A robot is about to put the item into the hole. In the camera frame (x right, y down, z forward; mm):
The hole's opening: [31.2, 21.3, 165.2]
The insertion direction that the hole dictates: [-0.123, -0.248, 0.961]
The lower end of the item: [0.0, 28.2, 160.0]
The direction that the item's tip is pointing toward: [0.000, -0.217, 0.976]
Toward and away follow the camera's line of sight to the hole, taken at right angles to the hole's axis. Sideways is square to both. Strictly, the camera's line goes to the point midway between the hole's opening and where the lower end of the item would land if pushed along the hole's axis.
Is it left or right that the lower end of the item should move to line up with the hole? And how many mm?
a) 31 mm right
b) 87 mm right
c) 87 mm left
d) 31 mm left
a

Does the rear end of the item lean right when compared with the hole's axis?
No

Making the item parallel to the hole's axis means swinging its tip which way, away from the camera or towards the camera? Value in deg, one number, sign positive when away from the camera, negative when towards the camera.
-5
